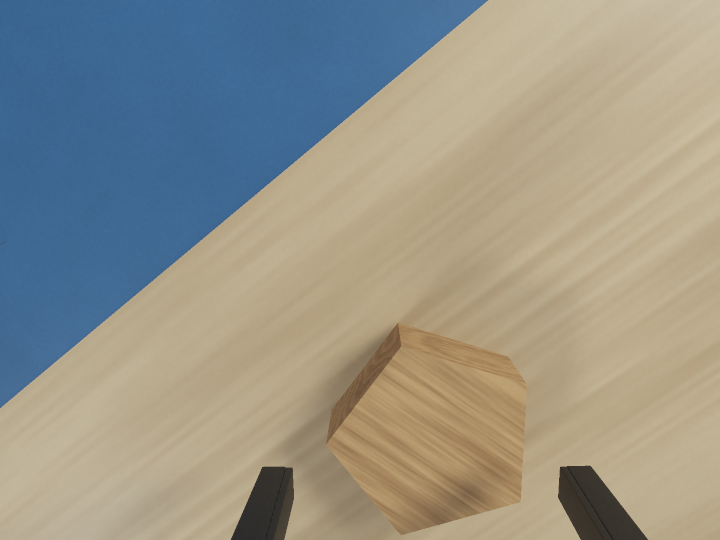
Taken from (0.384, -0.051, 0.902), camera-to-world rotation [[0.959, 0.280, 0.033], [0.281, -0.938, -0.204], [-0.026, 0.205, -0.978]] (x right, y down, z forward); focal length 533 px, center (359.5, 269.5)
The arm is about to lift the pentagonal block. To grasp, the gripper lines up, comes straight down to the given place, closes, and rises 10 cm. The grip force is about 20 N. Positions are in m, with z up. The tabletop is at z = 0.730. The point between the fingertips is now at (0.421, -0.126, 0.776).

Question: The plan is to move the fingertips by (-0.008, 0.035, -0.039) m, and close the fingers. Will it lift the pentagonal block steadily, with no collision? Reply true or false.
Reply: false

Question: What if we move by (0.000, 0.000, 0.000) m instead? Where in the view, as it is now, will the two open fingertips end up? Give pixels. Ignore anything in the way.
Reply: (292, 481) and (556, 481)
